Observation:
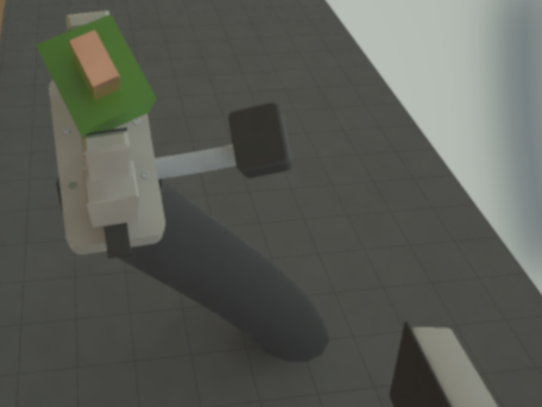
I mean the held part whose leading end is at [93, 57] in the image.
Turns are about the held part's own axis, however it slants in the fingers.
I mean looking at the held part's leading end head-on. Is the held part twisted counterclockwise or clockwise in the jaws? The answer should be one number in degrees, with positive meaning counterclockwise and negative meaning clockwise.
18

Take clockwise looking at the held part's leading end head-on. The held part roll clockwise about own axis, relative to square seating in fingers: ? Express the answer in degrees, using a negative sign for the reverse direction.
-18

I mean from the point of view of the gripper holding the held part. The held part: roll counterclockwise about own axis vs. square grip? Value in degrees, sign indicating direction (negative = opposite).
-18

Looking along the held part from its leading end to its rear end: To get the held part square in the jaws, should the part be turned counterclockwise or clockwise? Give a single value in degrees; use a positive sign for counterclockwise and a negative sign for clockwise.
-18

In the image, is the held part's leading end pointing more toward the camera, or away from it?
Toward
